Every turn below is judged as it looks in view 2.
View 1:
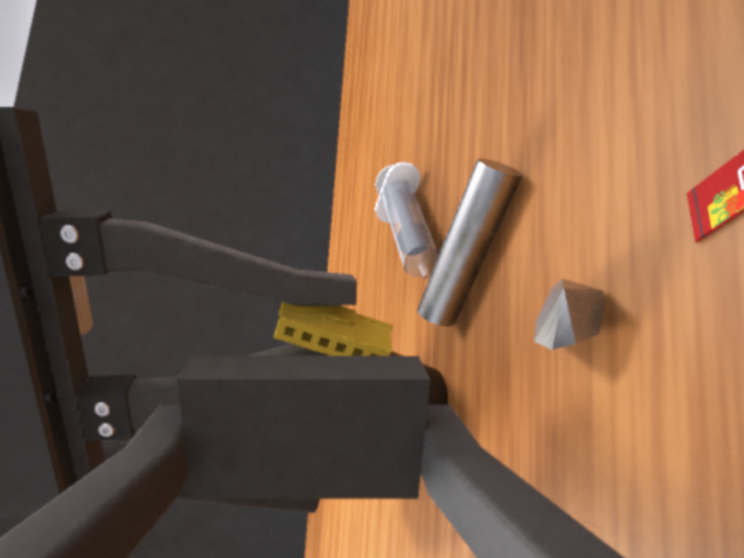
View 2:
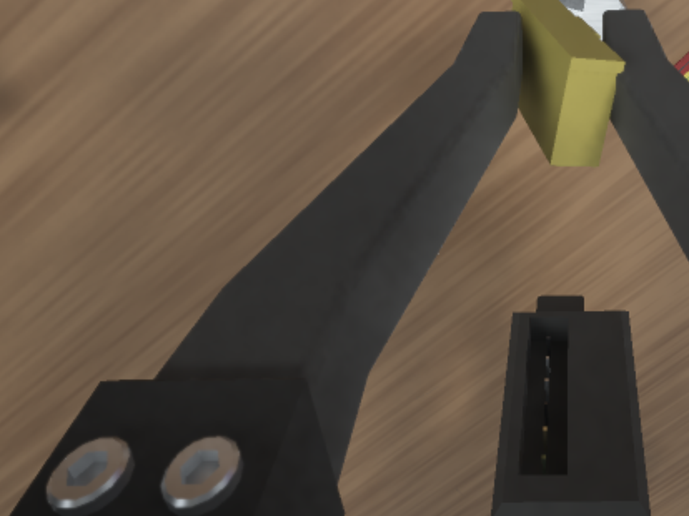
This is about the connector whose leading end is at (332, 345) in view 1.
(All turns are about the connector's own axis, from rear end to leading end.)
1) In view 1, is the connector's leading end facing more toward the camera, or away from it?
Toward
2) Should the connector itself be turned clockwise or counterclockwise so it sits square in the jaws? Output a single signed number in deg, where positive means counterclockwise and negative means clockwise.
-17.8
